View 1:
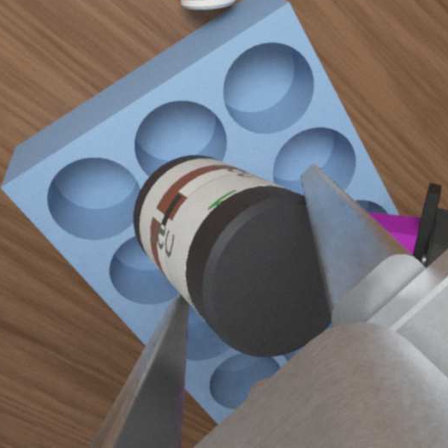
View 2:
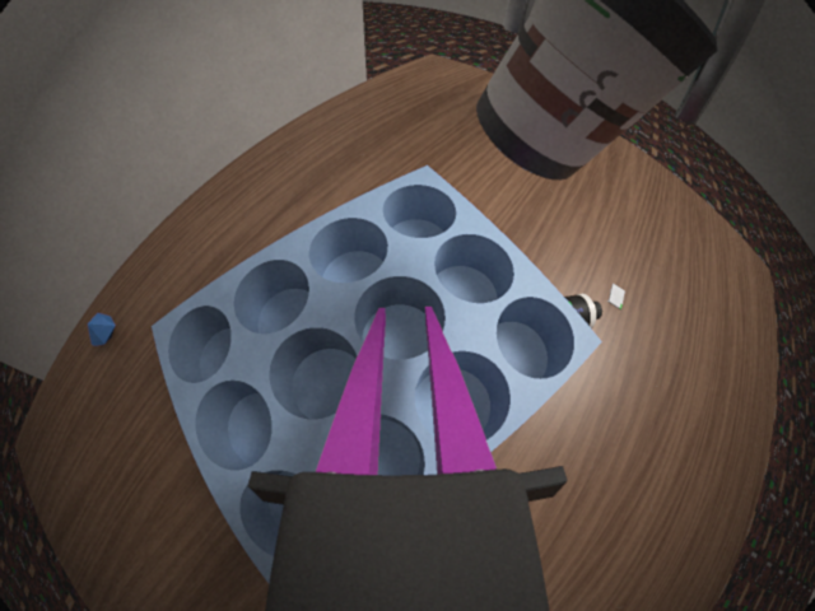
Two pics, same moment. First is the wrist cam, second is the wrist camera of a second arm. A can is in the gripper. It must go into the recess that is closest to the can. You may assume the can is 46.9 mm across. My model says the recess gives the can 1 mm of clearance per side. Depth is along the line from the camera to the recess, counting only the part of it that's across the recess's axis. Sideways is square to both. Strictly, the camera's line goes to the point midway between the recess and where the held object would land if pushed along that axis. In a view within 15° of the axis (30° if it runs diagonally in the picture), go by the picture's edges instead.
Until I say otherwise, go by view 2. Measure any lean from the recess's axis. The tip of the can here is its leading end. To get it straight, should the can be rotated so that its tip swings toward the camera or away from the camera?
Toward the camera
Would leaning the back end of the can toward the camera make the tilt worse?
Yes
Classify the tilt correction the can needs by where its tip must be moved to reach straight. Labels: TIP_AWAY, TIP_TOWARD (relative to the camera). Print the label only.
TIP_TOWARD
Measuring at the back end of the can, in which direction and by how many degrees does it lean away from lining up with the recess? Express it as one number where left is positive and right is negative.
-17°
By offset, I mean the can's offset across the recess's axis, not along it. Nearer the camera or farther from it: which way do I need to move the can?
Nearer the camera.
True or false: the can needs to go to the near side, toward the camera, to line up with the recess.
True
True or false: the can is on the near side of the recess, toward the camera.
False
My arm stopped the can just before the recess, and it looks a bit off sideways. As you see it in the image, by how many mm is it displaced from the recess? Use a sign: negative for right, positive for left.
-2.0 mm
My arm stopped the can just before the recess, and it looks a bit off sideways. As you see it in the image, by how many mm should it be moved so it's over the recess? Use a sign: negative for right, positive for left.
+2.0 mm
